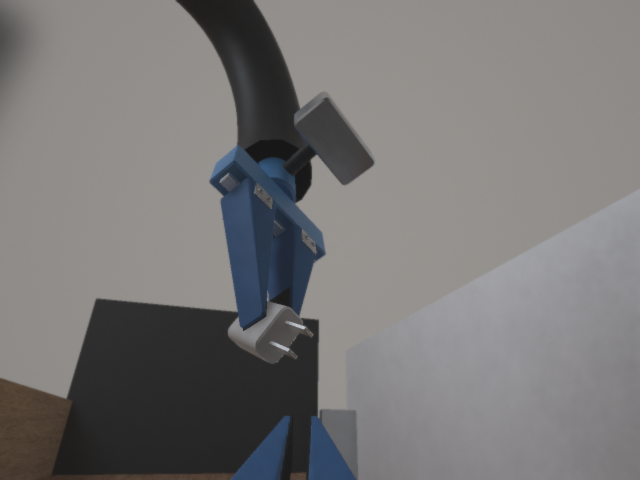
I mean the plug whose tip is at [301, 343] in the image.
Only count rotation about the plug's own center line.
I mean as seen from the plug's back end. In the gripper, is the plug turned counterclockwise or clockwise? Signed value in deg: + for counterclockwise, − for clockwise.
6
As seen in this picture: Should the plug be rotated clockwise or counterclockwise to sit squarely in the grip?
counterclockwise
